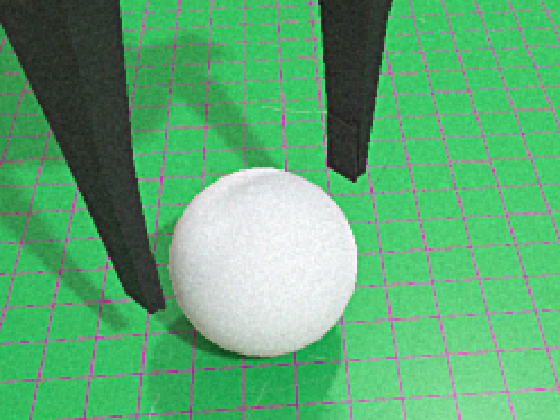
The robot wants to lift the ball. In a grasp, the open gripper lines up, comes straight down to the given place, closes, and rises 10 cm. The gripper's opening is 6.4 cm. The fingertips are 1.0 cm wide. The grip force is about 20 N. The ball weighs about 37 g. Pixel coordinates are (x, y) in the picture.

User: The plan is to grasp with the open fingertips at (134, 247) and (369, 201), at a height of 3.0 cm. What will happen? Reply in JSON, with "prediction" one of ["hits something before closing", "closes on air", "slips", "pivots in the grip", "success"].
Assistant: {"prediction": "success"}
